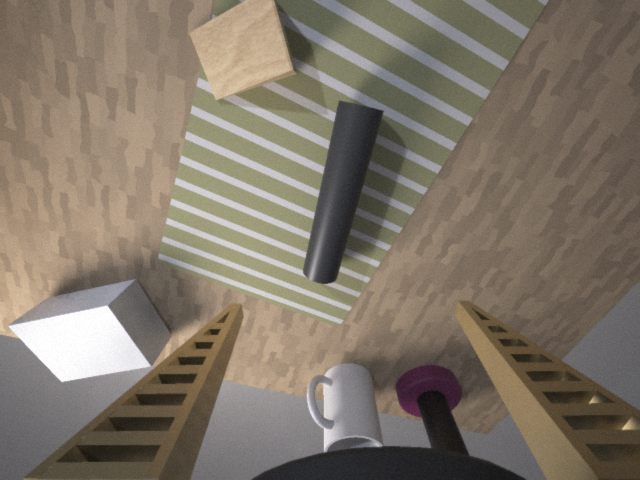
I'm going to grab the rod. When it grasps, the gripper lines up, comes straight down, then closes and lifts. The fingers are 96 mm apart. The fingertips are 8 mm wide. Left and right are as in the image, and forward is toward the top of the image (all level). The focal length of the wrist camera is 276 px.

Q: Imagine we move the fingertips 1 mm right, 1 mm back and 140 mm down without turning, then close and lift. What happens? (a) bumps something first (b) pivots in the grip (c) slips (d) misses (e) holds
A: c

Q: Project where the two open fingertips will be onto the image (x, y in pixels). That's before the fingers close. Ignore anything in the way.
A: (284, 208) and (390, 206)

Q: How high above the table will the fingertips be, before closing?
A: 36 mm
